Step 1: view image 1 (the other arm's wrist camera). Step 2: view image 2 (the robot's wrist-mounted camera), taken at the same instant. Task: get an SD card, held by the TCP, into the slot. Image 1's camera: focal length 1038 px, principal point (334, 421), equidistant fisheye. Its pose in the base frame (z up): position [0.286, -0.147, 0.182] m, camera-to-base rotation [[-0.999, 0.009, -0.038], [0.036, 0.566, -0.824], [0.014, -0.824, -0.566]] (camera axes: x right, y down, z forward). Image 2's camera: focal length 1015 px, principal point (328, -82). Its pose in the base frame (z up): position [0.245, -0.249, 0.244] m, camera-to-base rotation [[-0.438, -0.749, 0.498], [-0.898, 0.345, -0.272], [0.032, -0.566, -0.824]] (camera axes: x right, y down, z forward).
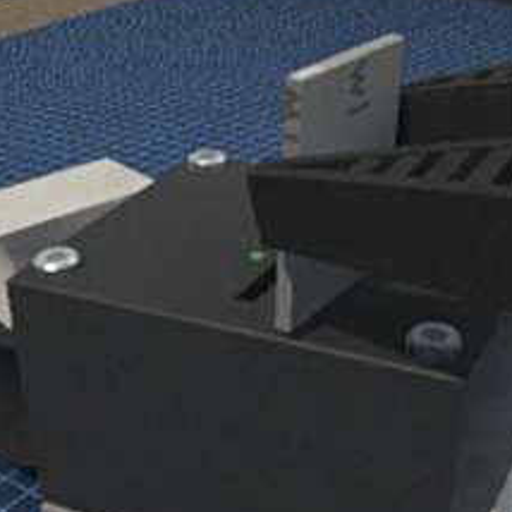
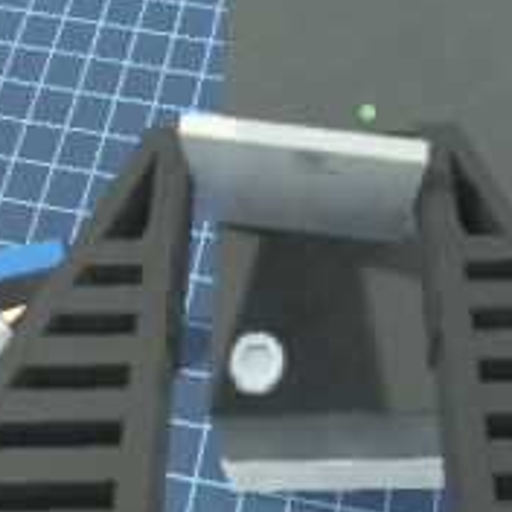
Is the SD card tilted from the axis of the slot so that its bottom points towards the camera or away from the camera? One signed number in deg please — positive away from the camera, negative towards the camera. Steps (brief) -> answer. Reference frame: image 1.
Bottom at (332, 292)
30 mm back along its center line: (348, 70)
If it were straight, that would be at (336, 67)
The difference has a component of 2.3 px towards the camera
At about 2.2 px/mm, that's 2.3 / 2.2 = 1.0 mm
Its tail end leans asin(1.0 / 30) = 2° that way, so its bottom points away from the camera
Final answer: 2
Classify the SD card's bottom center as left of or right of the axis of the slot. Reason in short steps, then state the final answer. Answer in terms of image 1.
Bottom at (332, 292), slot at (284, 263)
Gap along the axis ≈ 1.8 mm
Pushed straight in, it lands at (332, 304)
Its miss has a component of 48.2 px right
Scale that way ≈ 7.37 px/mm
Offset = 48.2 / 7.37 = 6.5 mm
Final answer: right
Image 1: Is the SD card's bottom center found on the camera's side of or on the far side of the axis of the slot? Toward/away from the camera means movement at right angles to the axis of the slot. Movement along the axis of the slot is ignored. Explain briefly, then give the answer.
Image 1: bottom at (332, 292), slot at (284, 263)
Image 2: bottom at (303, 223), slot at (369, 143)
Let g be the gap along the axis, d the offset away from image 1's camera, and s the offset to the right in image 1
s ≈ 6.5 mm
In image 1 it looks -3.8 mm out along the axis: 0.9 g + 0.43 d - 0.01 s = -3.8
In image 2 it looks -6.3 mm across the axis (right is positive): 0.81 d + 0.58 s = -6.3
Solving: g = 1.8 mm, d = -12.4 mm
Final answer: camera's side
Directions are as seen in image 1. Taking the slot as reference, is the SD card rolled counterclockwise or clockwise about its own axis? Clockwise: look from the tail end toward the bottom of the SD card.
clockwise
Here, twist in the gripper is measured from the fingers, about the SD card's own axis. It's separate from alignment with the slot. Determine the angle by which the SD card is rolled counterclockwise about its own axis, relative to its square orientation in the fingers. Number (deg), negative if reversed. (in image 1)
-8
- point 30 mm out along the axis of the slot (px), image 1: (282, 56)
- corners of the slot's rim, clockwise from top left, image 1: (234, 298), (310, 229), (328, 232), (254, 302)
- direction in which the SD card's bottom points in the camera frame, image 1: [-0.06, 0.80, 0.59]
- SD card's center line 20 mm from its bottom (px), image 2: (303, 174)
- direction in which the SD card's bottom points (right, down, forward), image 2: [-0.02, 0.52, 0.86]
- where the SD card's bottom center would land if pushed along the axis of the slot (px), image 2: (303, 228)
